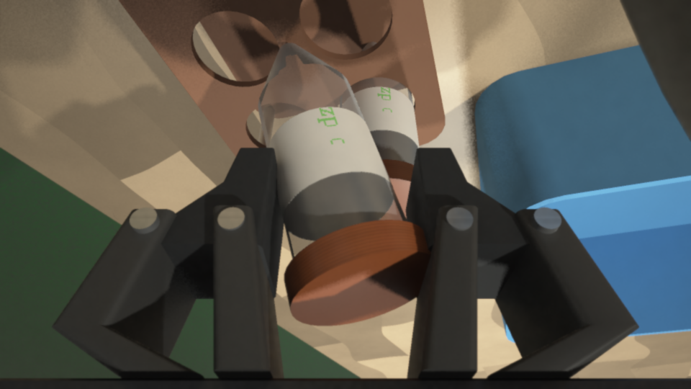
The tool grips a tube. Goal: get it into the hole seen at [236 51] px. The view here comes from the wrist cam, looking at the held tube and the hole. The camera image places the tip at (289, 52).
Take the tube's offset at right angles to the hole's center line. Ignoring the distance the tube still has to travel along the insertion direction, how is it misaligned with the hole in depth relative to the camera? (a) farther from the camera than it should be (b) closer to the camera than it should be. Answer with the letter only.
b
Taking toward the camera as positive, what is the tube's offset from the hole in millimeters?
7.2 mm
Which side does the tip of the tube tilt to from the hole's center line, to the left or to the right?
Left
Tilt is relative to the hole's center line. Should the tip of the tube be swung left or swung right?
It should be swung right.
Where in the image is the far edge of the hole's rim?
(231, 85)
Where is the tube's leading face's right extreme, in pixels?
(299, 53)
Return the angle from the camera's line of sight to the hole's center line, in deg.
37
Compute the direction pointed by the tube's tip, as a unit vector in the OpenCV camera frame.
[-0.26, -0.78, 0.57]
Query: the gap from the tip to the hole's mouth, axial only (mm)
3.8
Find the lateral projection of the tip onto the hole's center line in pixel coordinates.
(234, 59)
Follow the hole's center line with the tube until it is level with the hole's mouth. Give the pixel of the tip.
(290, 44)
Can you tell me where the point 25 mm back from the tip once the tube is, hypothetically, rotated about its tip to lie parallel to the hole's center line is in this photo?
(281, 112)
